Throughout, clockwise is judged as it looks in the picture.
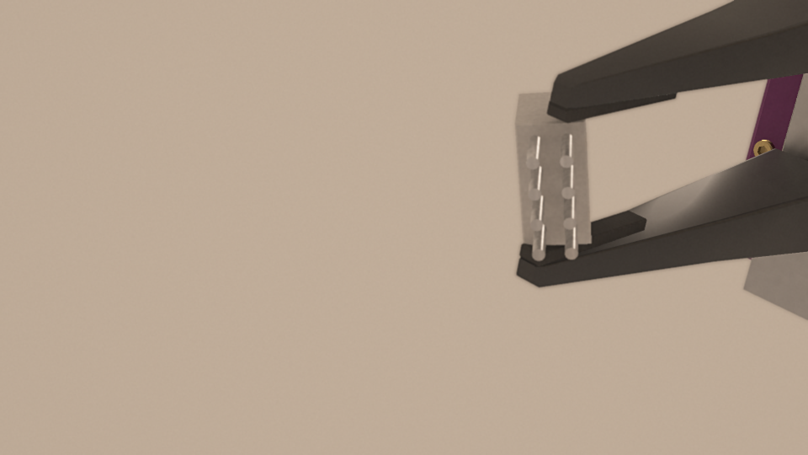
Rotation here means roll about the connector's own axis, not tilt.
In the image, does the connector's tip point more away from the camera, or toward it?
toward
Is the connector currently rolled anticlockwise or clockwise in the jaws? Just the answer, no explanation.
anticlockwise
